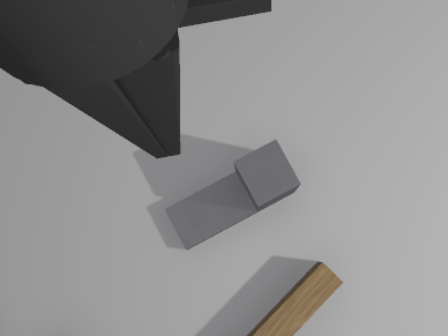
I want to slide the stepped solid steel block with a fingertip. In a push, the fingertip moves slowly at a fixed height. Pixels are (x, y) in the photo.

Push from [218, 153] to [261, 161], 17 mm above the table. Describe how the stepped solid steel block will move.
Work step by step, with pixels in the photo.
In the photo, it goes mostly right.
The center of mass is at [250, 187].
The push's line passes above the center of mass.
Pushing right, above the center of mass, turns it clockwise.
Answer: It slides, and turns clockwise by about 10° (seen from above).
